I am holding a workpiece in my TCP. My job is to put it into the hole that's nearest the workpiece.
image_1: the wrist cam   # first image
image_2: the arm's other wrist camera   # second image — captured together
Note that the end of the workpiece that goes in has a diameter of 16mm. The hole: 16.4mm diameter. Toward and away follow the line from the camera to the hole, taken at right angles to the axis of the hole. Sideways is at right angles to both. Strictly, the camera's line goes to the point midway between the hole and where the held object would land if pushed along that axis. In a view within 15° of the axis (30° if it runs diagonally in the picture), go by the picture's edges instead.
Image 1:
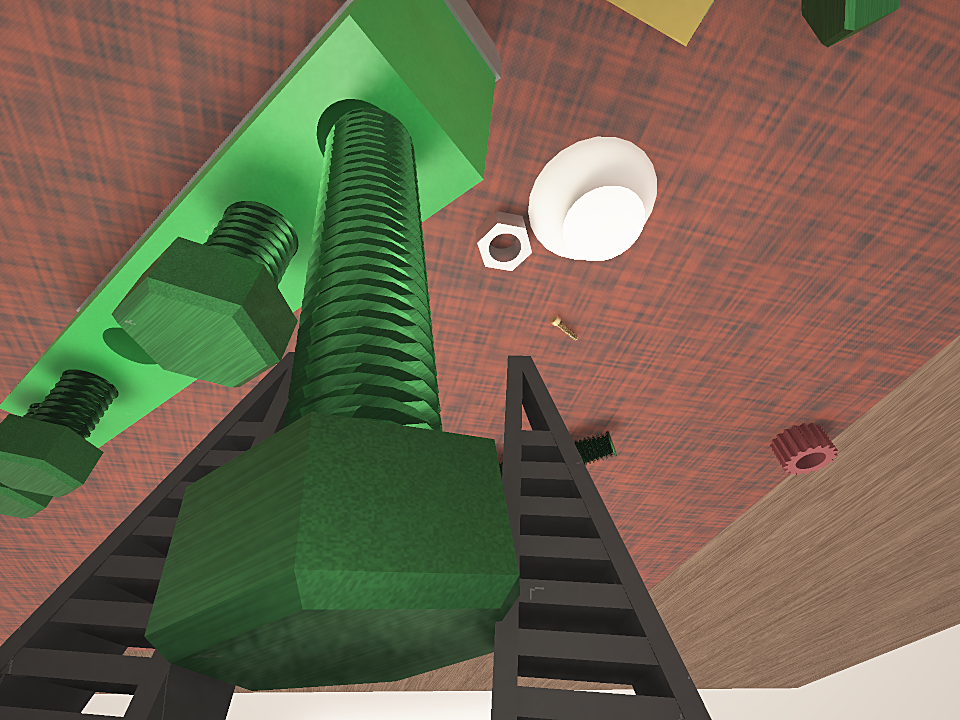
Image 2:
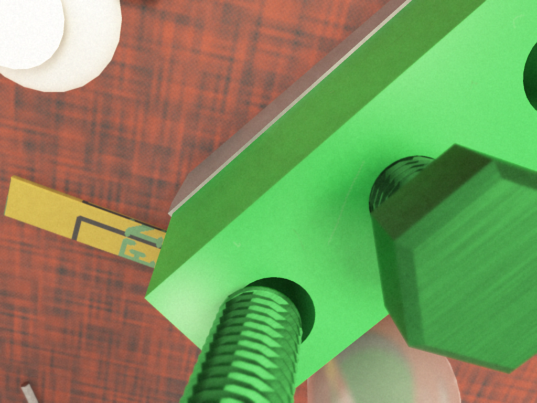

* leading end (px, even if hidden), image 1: (371, 150)
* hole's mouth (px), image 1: (360, 145)
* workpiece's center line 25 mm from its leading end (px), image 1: (370, 225)
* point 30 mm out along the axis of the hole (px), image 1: (315, 242)
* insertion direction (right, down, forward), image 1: [0.07, -0.77, 0.64]
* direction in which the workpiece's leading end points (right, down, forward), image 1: [-0.13, -0.75, 0.65]
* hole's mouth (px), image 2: (272, 317)
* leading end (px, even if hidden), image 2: (260, 322)
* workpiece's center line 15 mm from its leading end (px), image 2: (246, 372)
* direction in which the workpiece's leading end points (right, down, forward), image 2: [0.13, -0.32, 0.94]
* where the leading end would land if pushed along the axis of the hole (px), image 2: (259, 317)
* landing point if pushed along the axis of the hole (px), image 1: (373, 145)
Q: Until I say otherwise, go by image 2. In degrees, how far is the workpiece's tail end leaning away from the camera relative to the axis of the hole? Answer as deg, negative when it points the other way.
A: 1
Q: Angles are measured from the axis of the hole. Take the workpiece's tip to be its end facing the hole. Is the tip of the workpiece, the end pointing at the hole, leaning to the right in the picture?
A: Yes
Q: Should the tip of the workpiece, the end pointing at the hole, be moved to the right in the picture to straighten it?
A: No
